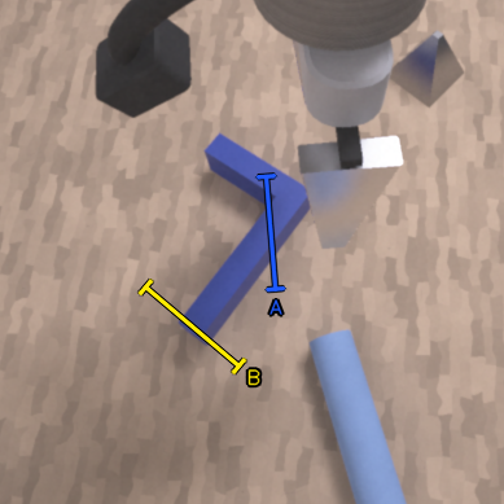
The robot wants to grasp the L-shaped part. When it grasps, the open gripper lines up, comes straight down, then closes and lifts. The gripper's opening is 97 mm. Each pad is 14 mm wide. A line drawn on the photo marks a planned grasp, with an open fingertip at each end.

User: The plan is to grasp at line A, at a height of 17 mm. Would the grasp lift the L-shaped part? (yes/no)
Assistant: no
